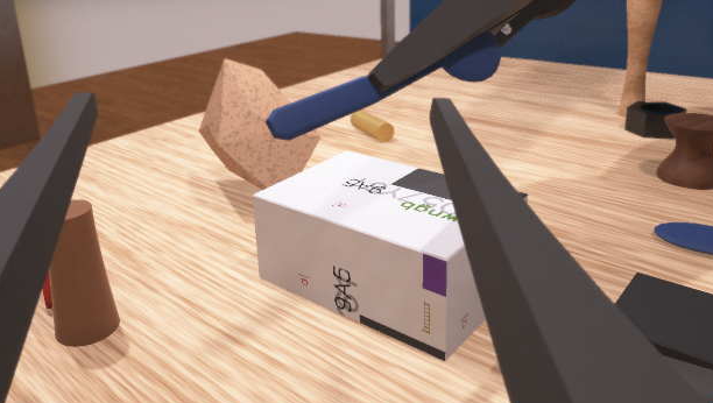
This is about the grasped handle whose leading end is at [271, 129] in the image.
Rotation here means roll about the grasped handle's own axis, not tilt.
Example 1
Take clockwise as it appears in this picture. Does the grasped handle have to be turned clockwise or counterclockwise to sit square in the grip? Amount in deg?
counterclockwise, 7°

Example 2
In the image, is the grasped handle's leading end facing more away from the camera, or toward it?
toward

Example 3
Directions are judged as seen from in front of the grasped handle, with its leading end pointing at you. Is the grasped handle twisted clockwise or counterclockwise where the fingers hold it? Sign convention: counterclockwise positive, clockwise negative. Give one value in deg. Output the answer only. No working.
-7
